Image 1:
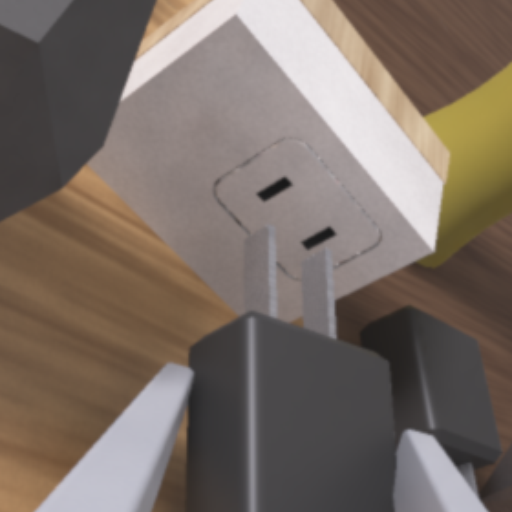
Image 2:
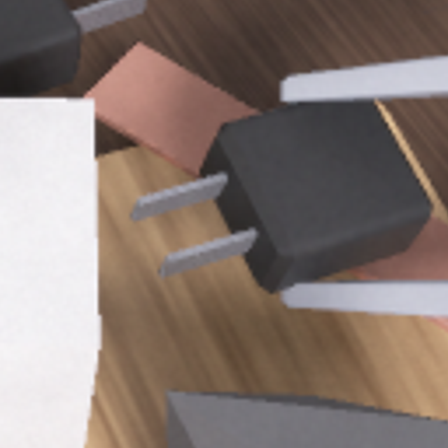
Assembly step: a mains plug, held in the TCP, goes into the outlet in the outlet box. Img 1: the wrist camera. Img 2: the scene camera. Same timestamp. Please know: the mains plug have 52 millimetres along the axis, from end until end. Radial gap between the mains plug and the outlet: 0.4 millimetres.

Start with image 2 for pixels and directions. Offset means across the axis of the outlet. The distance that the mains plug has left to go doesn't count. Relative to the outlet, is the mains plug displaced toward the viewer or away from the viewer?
Toward the viewer
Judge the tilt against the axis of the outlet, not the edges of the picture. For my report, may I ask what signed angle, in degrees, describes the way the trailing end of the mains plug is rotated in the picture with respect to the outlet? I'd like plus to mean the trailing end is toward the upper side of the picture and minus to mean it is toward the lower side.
+16.6°
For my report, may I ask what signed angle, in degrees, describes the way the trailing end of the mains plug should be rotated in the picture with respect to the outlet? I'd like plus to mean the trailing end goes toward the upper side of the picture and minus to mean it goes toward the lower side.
-16.6°
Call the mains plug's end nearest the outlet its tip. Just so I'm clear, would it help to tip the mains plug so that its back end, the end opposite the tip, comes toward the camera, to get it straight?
Yes
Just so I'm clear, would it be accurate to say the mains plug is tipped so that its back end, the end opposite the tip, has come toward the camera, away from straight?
No
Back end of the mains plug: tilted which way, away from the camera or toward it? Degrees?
Away from the camera, 19.2°
